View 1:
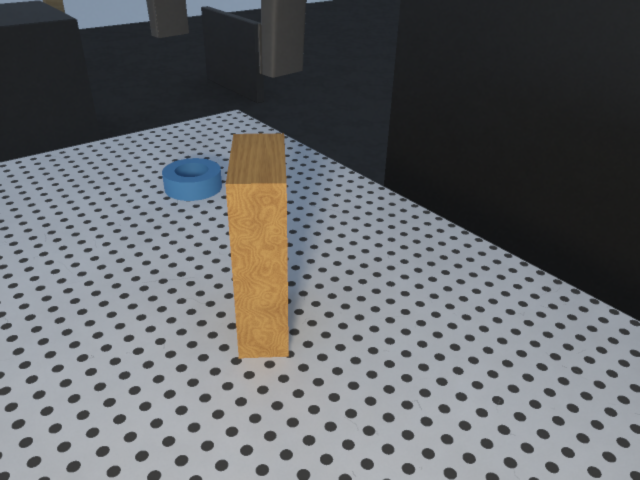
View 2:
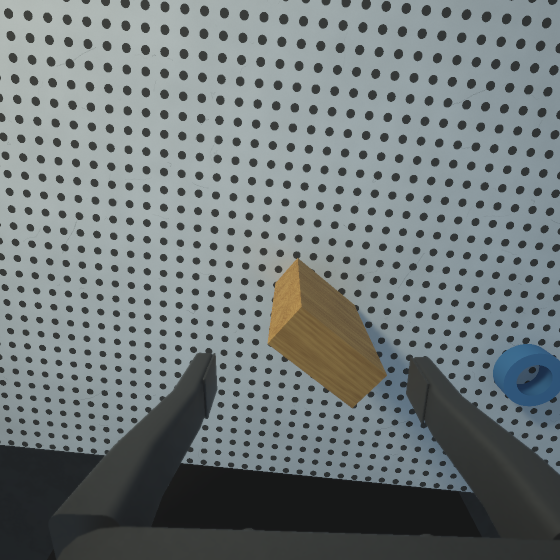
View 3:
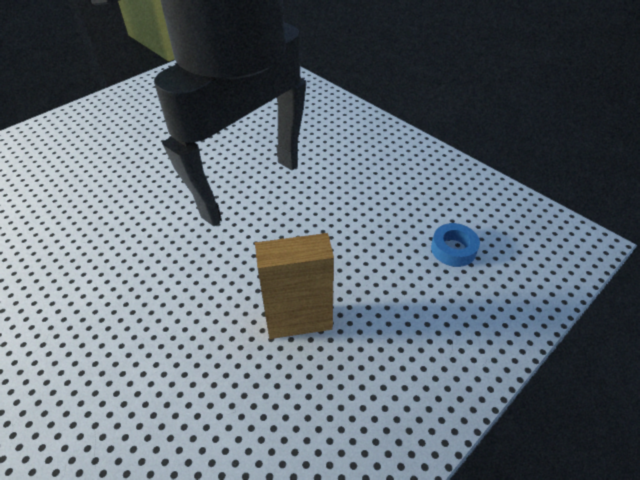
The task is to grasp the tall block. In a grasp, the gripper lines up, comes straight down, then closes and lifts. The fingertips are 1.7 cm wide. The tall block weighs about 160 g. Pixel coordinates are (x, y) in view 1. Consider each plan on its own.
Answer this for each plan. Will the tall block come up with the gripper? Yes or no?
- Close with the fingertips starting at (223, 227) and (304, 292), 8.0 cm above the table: No
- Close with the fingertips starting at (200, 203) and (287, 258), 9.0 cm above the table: No
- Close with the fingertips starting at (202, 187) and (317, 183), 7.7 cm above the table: No
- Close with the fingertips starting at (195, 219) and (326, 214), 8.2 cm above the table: Yes
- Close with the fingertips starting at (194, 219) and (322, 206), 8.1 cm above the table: Yes
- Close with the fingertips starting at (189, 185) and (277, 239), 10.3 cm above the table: No
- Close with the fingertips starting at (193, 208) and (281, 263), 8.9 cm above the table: No
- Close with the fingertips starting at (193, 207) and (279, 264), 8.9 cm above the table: No
